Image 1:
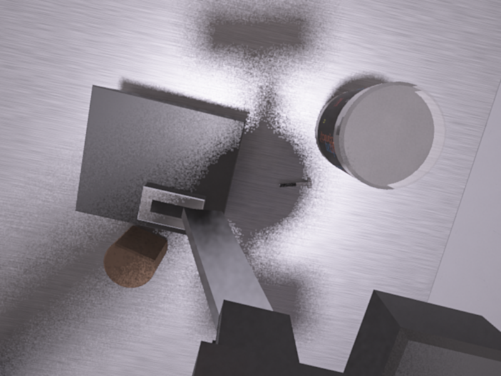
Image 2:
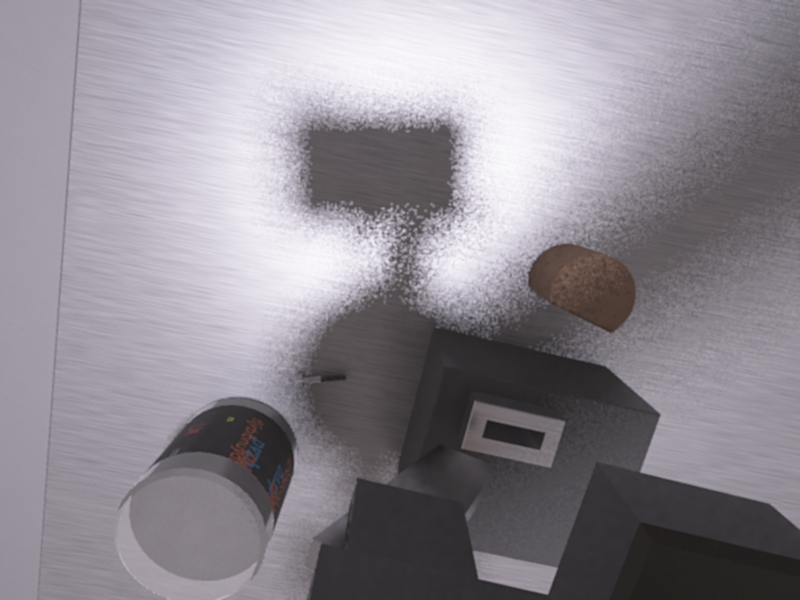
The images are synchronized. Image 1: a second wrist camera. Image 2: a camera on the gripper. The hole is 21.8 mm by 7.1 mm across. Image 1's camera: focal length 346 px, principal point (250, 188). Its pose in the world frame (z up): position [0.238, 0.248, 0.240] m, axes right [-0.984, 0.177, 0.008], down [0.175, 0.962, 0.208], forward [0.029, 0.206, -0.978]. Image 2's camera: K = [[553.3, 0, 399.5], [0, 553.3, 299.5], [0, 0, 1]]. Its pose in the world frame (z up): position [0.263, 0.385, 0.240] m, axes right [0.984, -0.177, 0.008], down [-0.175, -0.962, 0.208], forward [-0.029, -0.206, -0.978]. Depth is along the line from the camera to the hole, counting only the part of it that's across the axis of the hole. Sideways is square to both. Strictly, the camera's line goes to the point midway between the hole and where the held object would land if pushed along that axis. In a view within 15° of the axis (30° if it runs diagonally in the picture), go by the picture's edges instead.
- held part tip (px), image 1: (202, 214)
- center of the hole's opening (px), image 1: (170, 209)
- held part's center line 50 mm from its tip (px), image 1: (229, 280)
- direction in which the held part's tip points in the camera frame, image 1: [-0.33, -0.45, 0.83]
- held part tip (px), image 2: (465, 462)
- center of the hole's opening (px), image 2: (513, 435)
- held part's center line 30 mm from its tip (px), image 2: (444, 485)
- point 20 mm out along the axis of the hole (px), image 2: (526, 462)
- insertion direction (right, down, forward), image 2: [-0.01, -0.21, 0.98]
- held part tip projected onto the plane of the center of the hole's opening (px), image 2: (460, 441)
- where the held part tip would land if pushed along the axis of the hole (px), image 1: (205, 205)
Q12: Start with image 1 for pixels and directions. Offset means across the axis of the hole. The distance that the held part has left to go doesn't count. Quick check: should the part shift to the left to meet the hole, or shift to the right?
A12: It should shift to the left.
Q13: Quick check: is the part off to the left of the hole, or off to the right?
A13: It's off to the right.
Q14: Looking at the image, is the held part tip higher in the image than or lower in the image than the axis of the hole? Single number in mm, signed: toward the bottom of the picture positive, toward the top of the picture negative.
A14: -2.2
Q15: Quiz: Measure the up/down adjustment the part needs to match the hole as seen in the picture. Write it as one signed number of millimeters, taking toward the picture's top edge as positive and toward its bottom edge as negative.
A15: -2.2 mm
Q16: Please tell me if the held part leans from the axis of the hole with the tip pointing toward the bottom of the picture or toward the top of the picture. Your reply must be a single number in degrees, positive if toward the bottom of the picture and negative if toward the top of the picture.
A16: -15.2
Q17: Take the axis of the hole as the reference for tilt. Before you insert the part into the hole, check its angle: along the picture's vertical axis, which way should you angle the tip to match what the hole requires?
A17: Down
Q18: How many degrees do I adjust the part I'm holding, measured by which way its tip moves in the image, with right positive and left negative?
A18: 18.5°
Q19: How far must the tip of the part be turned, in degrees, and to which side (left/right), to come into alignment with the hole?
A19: 18.5 degrees, right
